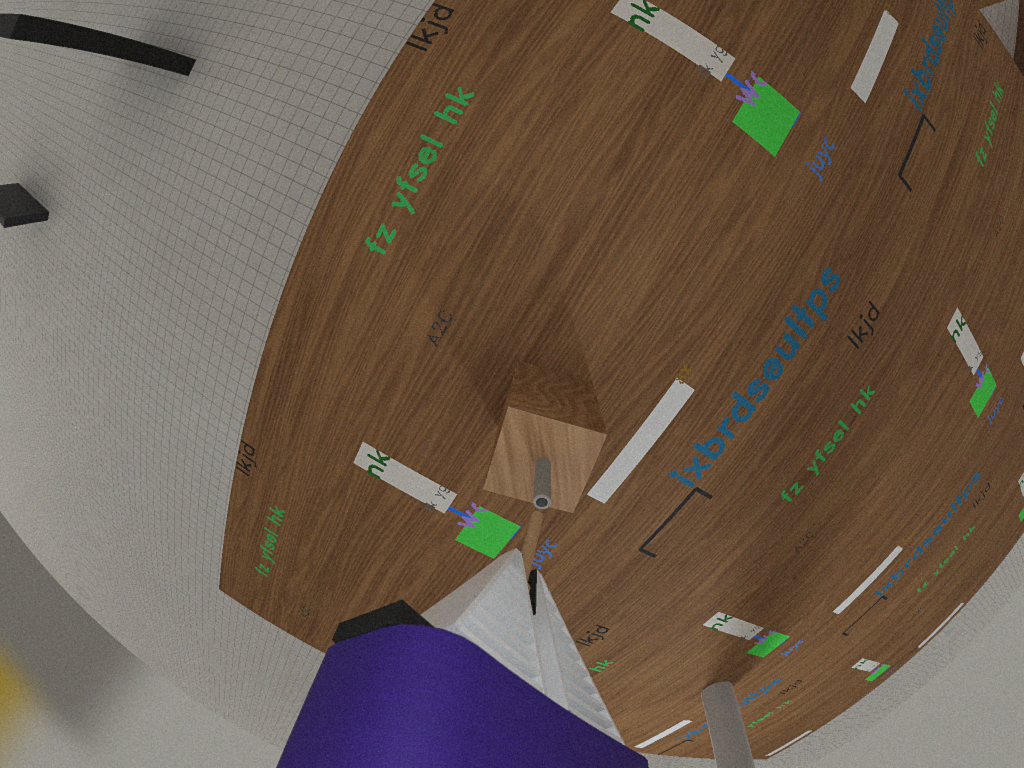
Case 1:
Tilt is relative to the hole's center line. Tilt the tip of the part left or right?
Left
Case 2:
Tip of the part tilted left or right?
Right
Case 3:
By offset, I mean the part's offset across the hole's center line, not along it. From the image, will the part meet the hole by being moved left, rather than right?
No
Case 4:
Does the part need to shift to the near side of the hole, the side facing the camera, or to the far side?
far
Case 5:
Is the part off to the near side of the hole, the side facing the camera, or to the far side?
near
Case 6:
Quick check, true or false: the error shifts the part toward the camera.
True
